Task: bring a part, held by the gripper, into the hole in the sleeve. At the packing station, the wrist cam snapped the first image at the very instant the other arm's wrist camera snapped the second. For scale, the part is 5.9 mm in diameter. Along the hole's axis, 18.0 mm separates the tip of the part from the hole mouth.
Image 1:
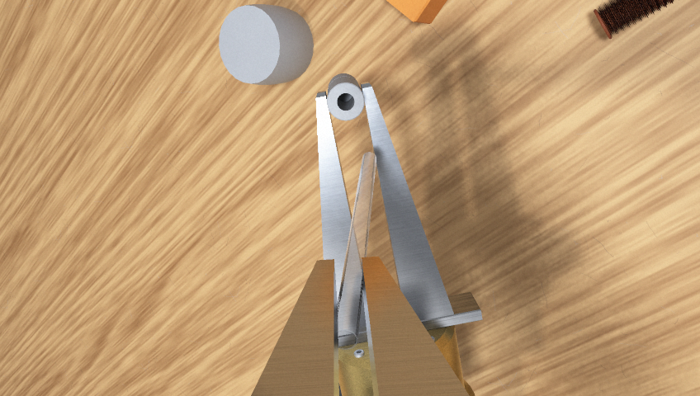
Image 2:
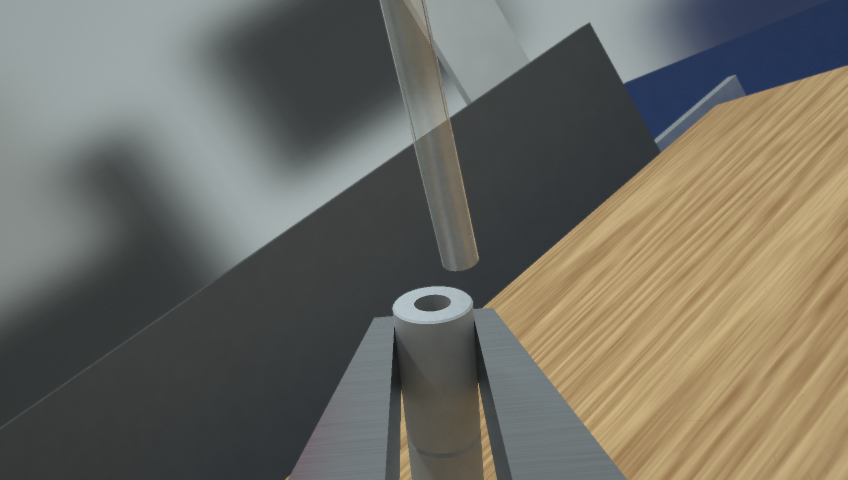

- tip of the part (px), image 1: (369, 158)
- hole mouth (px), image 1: (345, 101)
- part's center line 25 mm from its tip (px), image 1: (366, 183)
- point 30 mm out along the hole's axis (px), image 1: (347, 112)
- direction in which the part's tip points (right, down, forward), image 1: [0.09, -0.43, 0.90]
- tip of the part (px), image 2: (460, 261)
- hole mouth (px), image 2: (432, 302)
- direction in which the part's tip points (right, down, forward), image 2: [0.22, 0.86, 0.45]
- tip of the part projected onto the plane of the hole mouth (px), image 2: (467, 358)
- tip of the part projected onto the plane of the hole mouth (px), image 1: (366, 149)
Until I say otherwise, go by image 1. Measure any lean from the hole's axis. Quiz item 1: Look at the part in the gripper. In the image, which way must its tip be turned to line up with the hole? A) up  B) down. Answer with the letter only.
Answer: B
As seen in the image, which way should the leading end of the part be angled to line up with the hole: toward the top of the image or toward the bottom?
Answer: bottom
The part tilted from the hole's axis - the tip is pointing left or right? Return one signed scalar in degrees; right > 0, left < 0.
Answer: 6.4
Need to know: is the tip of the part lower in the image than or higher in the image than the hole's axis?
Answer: lower
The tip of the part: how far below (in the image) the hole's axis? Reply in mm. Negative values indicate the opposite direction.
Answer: 20.9
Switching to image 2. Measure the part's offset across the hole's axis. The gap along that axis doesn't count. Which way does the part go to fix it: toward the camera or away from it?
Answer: Away from the camera, 22.2 mm.
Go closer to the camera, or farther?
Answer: Farther.
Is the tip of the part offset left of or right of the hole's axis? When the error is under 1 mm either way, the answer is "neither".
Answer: right
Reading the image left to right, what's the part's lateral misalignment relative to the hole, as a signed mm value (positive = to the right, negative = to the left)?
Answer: +5.6 mm
